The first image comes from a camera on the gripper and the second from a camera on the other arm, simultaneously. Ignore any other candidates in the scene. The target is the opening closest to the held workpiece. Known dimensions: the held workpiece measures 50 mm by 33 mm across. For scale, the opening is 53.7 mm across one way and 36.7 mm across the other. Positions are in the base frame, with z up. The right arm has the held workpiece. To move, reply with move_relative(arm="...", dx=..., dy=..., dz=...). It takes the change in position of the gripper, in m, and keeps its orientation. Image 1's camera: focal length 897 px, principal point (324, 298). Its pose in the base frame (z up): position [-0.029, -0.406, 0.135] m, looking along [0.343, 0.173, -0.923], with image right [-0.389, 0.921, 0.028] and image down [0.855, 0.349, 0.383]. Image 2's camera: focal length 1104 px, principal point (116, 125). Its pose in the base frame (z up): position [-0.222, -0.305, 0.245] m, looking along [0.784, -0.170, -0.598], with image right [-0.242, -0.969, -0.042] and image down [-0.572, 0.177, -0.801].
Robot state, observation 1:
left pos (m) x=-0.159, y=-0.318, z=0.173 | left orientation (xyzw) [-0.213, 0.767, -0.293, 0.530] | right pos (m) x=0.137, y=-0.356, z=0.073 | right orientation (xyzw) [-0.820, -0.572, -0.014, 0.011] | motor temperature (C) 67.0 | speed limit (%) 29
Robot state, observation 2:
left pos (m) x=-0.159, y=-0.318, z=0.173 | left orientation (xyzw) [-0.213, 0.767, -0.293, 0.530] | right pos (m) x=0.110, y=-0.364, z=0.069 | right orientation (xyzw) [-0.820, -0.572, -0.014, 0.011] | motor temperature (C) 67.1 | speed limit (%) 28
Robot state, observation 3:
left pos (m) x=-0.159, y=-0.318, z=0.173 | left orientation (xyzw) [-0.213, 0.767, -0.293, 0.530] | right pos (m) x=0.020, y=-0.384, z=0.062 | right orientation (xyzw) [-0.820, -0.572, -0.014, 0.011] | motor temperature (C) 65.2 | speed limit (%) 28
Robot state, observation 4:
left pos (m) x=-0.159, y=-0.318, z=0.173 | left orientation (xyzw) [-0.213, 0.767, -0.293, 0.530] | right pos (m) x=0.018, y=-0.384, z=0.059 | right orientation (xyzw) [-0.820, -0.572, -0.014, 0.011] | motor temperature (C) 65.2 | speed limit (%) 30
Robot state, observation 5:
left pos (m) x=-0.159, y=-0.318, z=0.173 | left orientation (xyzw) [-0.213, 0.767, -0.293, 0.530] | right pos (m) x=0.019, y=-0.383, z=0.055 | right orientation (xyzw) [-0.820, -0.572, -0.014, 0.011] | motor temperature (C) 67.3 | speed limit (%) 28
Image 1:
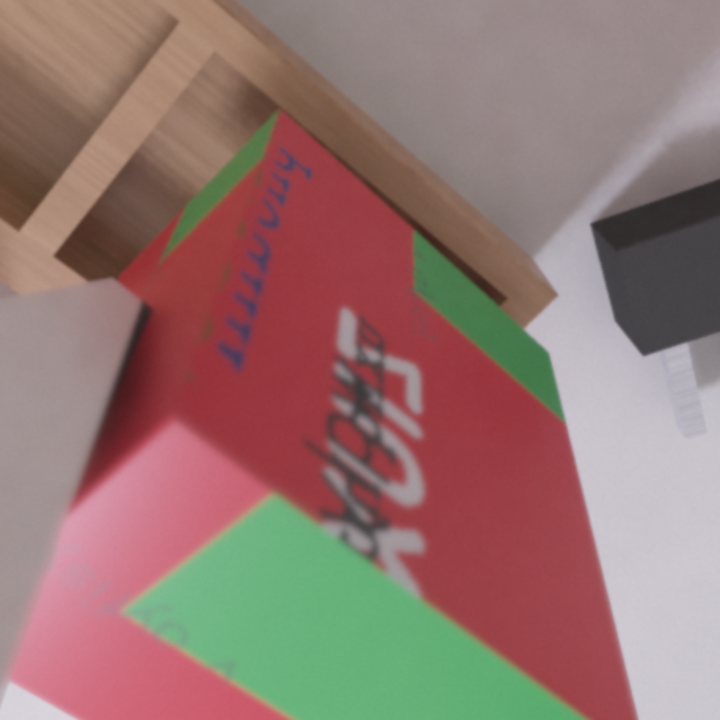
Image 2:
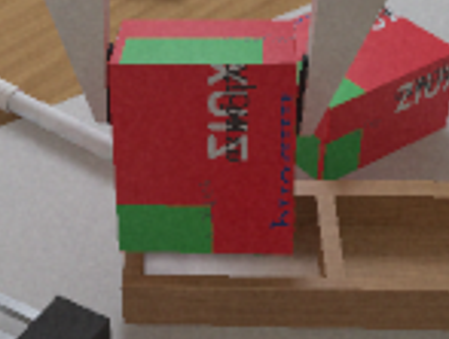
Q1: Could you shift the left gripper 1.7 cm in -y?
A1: move_relative(arm="left", dx=0.000, dy=-0.017, dz=0.000)
